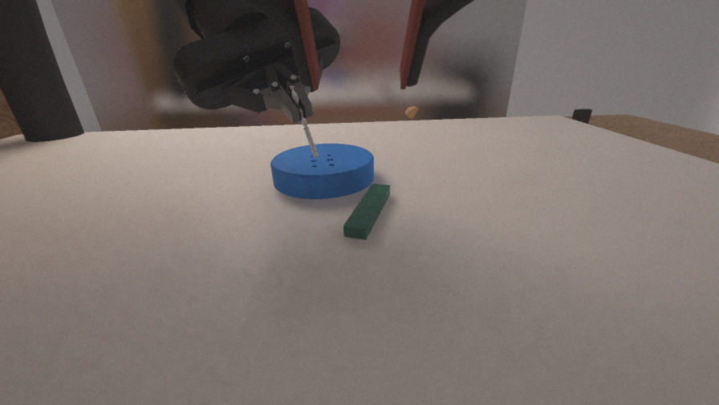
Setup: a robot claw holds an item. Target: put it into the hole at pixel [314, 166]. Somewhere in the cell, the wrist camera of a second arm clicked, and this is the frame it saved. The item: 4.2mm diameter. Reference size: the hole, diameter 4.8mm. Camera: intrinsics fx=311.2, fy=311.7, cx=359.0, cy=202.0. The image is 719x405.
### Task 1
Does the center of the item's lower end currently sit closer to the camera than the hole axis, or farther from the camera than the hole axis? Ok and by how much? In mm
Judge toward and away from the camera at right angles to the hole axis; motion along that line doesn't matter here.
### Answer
Can't tell exactly from this view: somewhere between 27 mm closer and 15 mm closer. A closer look or another angle would help.

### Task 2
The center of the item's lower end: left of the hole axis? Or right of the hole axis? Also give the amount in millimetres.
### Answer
2 mm right

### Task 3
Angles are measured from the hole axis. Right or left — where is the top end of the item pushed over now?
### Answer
It is pushed over to the left.

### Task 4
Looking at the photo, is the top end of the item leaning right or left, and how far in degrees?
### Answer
Left, 12.7°

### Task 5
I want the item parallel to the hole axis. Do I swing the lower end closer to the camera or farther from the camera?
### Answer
Closer
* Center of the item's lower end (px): (316, 156)
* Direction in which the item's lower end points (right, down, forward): [0.20, 0.73, 0.65]
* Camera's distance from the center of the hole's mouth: 29.7 cm
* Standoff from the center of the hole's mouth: 16 mm
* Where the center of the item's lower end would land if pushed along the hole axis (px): (317, 174)
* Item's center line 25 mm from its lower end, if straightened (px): (313, 126)
